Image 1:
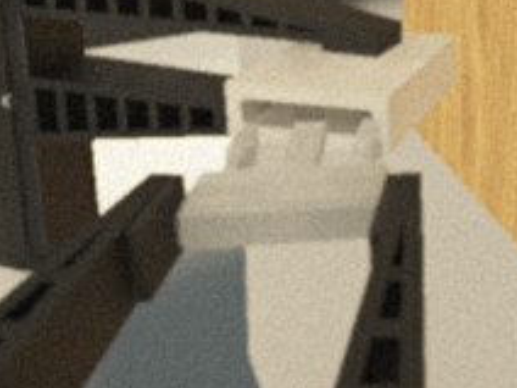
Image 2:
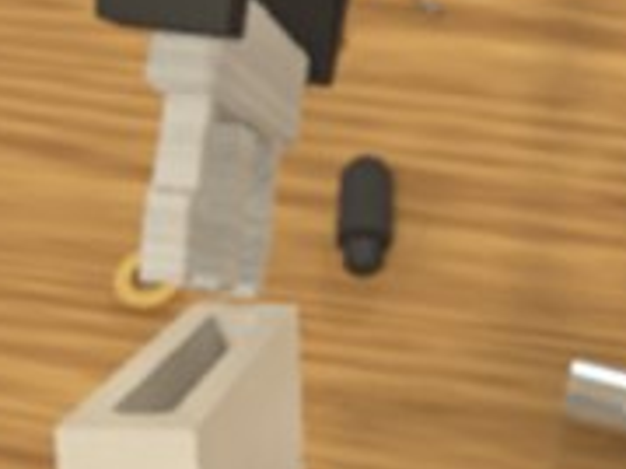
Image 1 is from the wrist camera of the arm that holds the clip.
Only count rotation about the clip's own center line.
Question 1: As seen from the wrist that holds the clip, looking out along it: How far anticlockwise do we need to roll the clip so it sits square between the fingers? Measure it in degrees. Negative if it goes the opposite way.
1.3
